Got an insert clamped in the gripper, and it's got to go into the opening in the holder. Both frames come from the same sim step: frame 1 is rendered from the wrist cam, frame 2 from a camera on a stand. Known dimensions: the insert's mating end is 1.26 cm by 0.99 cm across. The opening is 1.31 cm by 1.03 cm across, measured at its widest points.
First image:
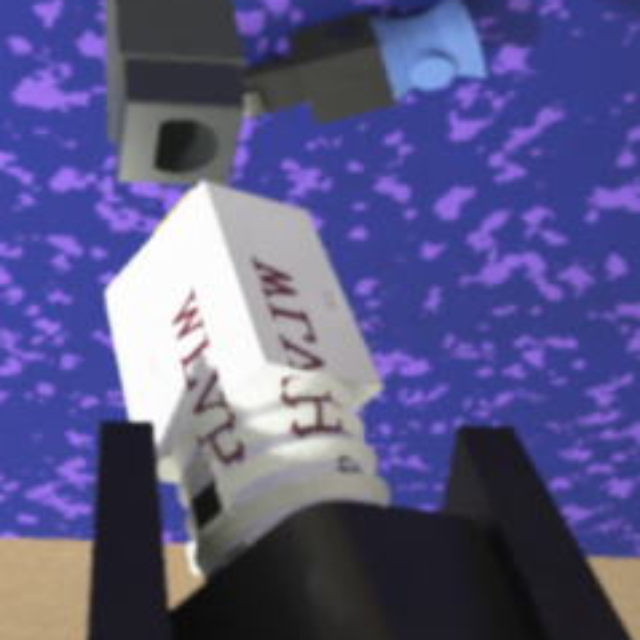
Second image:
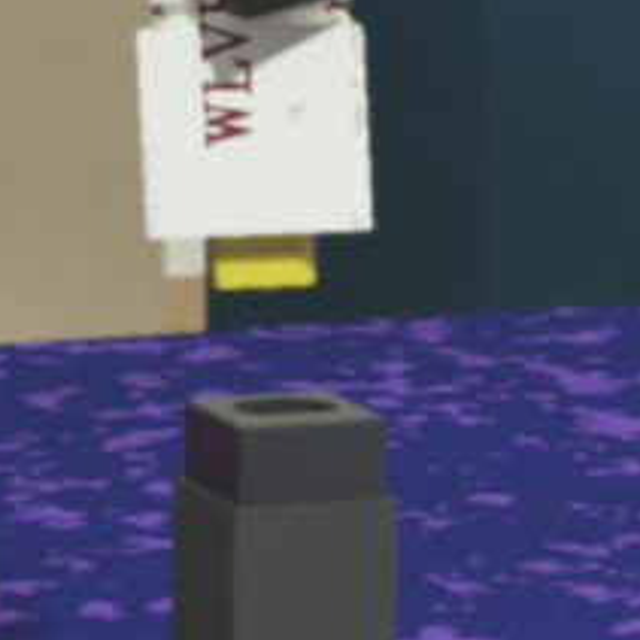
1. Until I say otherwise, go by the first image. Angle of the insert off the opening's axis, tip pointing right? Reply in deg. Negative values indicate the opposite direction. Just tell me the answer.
-9
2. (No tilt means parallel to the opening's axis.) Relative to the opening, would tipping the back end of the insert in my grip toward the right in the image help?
No
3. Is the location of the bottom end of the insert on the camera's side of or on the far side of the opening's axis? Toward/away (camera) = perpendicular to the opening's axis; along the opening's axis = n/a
Camera's side
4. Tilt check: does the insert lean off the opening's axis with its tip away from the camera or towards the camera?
Towards
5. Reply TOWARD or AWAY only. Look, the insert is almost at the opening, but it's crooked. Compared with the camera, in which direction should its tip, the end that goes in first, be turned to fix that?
AWAY
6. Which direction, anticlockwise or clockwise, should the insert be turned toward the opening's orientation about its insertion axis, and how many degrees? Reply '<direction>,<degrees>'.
anticlockwise,27
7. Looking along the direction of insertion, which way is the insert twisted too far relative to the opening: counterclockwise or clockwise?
clockwise
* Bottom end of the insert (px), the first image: (192, 214)
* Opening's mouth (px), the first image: (179, 146)
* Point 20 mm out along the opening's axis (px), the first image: (190, 252)
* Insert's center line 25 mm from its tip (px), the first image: (244, 378)
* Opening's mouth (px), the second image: (285, 407)
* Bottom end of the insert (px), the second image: (263, 286)
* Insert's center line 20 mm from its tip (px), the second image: (255, 123)
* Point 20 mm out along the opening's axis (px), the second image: (286, 249)
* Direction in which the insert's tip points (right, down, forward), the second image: [0.04, 1.00, 0.06]
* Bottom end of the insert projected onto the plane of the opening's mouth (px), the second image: (262, 408)
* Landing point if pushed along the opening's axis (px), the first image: (183, 135)
